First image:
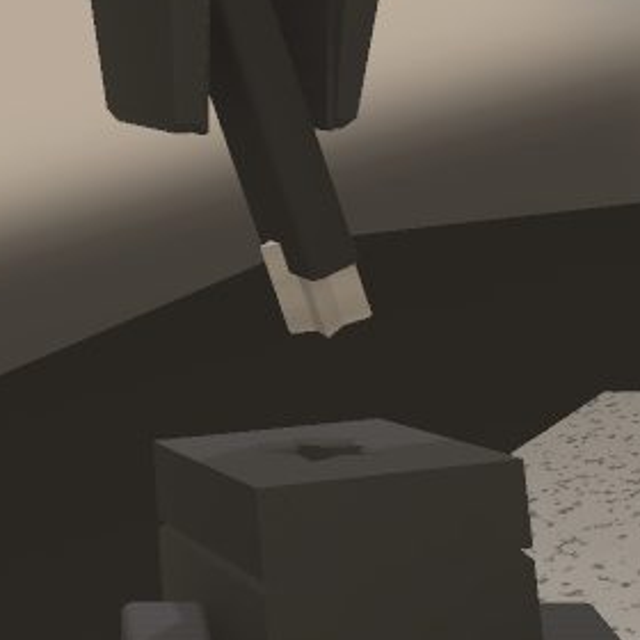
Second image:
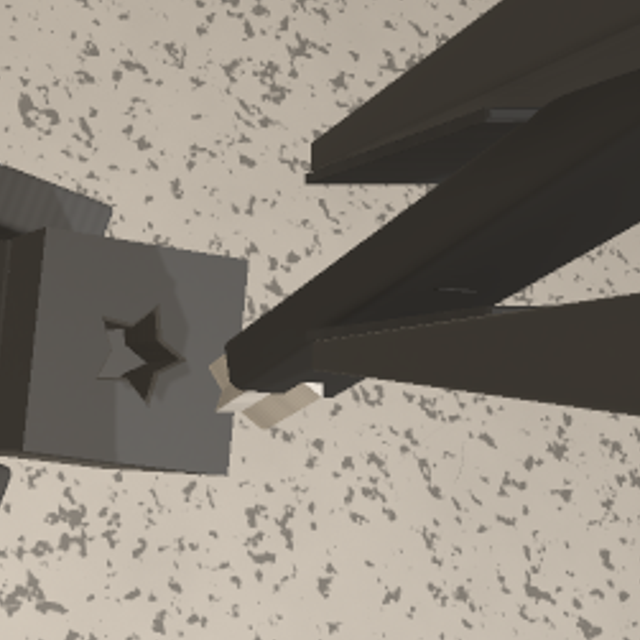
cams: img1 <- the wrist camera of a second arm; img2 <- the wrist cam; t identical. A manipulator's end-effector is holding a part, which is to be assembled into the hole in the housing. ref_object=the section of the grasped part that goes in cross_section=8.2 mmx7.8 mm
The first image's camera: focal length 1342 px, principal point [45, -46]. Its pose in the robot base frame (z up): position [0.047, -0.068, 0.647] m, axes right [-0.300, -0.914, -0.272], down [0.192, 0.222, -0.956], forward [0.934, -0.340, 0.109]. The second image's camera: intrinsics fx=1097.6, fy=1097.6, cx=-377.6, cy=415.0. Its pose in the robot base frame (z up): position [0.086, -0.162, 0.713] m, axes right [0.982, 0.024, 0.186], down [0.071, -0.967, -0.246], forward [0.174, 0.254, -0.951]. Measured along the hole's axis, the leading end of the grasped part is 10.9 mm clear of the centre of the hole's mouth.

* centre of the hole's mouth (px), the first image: [325, 449]
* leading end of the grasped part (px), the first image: [332, 319]
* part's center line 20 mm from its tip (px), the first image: [265, 126]
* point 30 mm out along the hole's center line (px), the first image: [297, 119]
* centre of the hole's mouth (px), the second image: [138, 353]
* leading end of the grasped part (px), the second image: [244, 392]
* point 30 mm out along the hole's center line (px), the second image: [367, 329]
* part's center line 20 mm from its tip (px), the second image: [382, 302]
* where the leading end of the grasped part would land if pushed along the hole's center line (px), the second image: [172, 395]
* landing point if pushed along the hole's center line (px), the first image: [342, 437]
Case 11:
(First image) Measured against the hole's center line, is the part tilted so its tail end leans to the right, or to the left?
left
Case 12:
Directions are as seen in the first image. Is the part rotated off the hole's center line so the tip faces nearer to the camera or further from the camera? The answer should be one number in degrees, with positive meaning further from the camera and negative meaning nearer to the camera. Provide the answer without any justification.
17
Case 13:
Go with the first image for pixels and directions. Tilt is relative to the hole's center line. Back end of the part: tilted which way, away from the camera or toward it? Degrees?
Toward the camera, 17°
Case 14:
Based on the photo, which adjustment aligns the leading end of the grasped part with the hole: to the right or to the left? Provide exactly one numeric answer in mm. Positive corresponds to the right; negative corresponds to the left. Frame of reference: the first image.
-1.7
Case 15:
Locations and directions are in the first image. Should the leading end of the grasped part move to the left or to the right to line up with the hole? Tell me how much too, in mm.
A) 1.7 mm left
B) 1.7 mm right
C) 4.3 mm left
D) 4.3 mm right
A
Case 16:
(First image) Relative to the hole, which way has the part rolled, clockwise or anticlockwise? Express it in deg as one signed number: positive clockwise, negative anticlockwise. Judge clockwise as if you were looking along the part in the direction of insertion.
0
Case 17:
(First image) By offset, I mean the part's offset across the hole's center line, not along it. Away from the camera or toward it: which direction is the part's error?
Away from the camera.
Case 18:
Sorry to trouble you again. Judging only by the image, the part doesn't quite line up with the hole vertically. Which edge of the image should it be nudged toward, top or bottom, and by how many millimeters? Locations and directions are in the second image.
Top, 4.9 mm
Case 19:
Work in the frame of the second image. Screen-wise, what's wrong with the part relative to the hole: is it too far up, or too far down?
It's too far down on the screen.
